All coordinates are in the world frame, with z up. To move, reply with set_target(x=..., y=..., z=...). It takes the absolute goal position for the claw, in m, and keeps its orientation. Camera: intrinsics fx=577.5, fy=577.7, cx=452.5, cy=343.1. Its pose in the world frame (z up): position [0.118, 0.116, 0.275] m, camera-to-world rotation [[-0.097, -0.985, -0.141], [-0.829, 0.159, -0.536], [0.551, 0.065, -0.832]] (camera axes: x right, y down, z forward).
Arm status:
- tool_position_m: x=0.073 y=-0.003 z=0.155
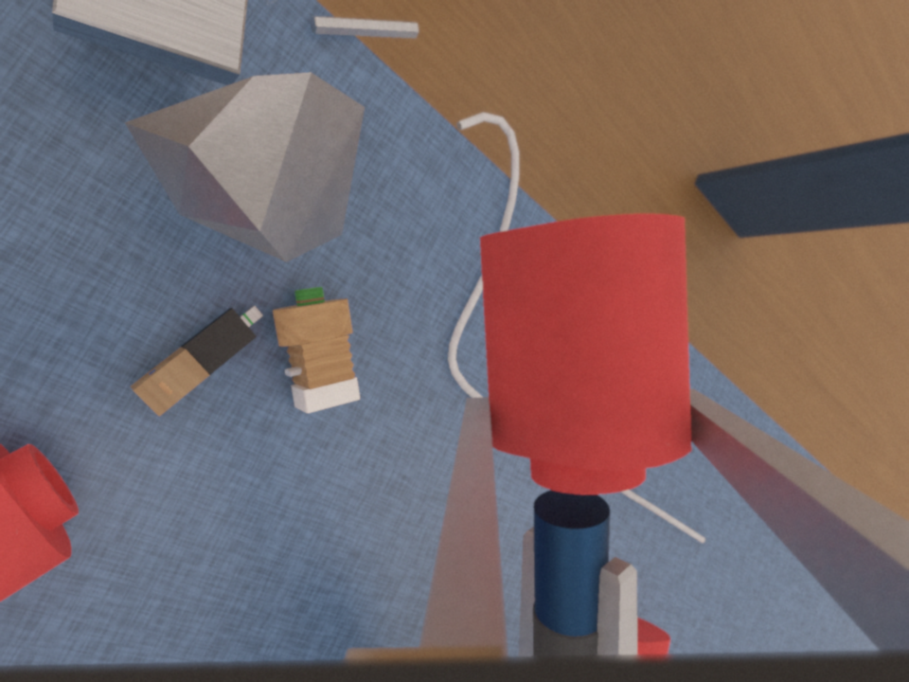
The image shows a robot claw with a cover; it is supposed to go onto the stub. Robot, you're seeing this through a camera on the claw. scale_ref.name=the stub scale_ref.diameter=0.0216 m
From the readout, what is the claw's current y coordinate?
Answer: -0.003 m
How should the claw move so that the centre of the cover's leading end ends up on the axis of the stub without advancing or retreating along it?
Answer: set_target(x=0.073, y=-0.001, z=0.151)
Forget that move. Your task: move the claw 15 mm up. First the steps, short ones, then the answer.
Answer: Now at x=0.073 y=-0.003 z=0.155
Move by x=0.000 y=0.000 z=0.015
x: 0.073 + 0.000 = 0.073
y: -0.003 + 0.000 = -0.003
z: 0.155 + 0.015 = 0.170
So: set_target(x=0.073, y=-0.003, z=0.170)
